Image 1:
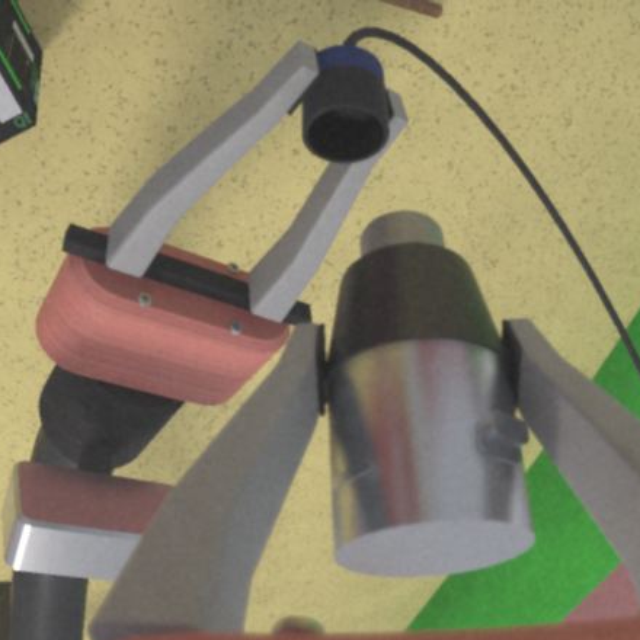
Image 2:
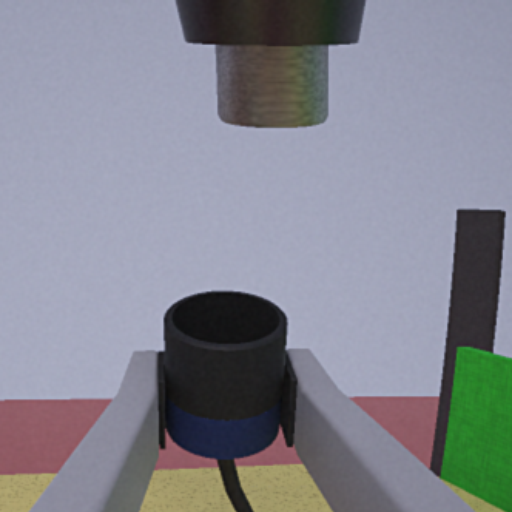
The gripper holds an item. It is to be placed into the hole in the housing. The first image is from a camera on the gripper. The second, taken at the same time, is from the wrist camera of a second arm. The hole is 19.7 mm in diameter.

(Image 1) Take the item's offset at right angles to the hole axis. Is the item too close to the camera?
Yes.
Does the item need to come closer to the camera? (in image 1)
No.
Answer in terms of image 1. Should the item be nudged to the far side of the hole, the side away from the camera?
Yes
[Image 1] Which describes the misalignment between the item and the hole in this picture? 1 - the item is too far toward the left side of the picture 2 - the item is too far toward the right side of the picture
2
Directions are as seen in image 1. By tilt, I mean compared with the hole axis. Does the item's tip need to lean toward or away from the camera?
It needs to lean toward the camera.
